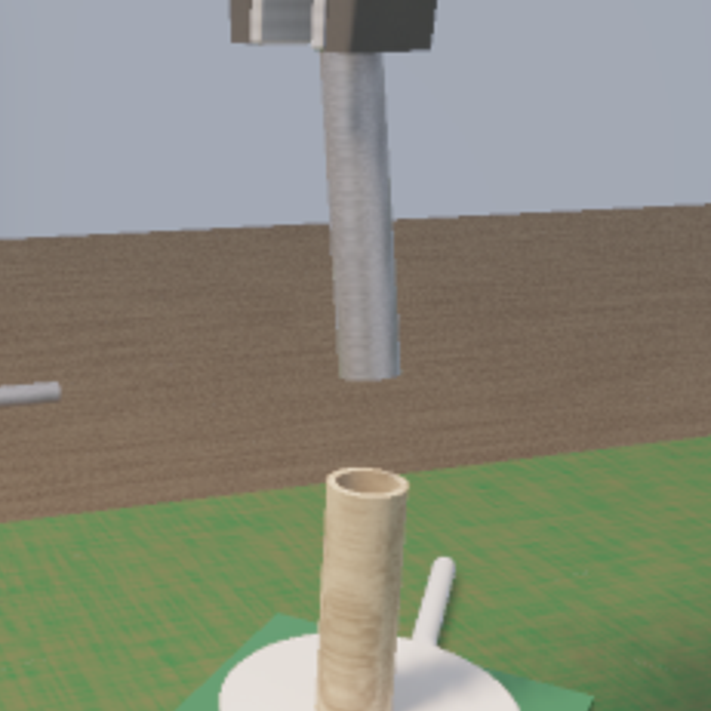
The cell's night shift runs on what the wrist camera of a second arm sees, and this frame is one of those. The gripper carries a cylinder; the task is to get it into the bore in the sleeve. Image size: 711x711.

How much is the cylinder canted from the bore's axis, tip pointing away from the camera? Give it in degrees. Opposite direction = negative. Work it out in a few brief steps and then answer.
If it were straight, the cylinder would be seen about 73° from end-on
It's seen about 80° from end-on
Its rear end leans 80 - 73 = 7° away from the camera, so its tip points toward the camera
So: -7

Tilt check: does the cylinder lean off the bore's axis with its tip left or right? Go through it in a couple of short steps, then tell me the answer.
Tip at (370, 374)
30 mm back along its center line: (357, 169)
If it were straight, that would be at (382, 171)
The difference has a component of 25.0 px left
At about 7.07 px/mm, that's 25.0 / 7.07 = 3.5 mm
Its rear end leans asin(3.5 / 30) = 7° that way, so its tip points right
So: right

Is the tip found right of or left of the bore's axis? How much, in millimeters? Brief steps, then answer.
Tip at (370, 374), bore at (367, 482)
Gap along the axis ≈ 16.7 mm
Pushed straight in, it lands at (363, 481)
Its miss has a component of 4.1 px left
Scale that way ≈ 6.75 px/mm
Offset = 4.1 / 6.75 = 0.6 mm
So: 0.6 mm left

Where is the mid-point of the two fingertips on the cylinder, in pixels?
(328, 46)

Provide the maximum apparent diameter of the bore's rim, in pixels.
64

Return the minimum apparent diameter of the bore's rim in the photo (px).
23

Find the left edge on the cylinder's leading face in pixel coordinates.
(339, 376)

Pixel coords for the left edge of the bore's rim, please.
(335, 479)

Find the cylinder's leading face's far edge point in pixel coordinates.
(370, 369)

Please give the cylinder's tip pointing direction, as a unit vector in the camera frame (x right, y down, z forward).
[0.08, 0.99, 0.12]

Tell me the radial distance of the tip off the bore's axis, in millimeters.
0.6

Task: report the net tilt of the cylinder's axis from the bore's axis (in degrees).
9
